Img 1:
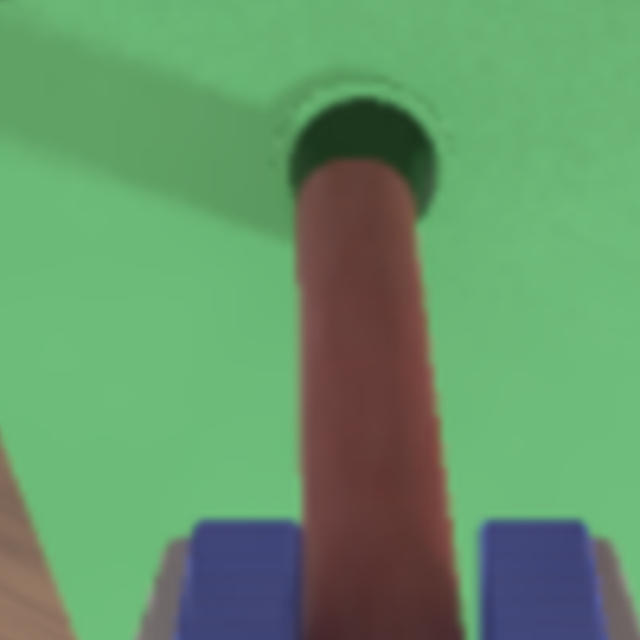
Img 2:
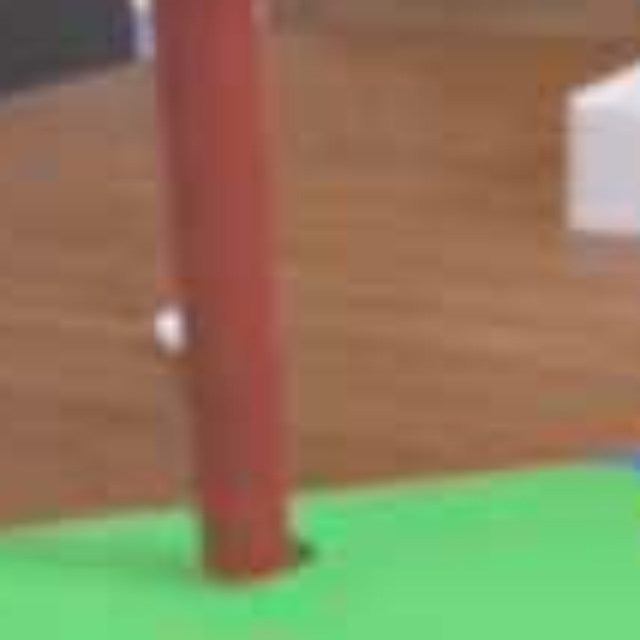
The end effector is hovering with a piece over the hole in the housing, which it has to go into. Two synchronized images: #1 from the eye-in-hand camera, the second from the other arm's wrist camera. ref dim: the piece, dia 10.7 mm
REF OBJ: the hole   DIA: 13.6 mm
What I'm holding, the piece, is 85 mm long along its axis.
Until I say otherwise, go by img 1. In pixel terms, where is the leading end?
(354,214)
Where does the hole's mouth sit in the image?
(363,172)
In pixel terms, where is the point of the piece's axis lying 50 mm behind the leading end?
(374,504)
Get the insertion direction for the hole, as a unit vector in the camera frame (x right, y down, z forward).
[0.00, -0.39, 0.92]
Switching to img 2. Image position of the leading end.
(246,557)
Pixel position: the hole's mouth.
(258,556)
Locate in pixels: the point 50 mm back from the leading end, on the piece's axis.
(210,112)
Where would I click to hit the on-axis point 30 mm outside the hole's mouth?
(236,290)
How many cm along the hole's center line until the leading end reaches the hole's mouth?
0.1 cm
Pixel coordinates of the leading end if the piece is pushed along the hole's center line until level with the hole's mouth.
(247,567)
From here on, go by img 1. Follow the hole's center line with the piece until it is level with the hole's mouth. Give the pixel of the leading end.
(355,211)
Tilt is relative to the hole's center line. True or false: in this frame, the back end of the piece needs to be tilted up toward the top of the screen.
True
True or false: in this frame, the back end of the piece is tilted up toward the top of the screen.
False
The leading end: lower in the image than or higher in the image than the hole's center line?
Lower
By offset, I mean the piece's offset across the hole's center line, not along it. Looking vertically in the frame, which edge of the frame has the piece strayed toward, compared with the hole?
The bottom edge
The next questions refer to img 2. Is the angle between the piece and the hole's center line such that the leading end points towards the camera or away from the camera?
Away
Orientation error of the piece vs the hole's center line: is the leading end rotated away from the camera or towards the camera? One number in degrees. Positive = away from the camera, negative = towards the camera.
11
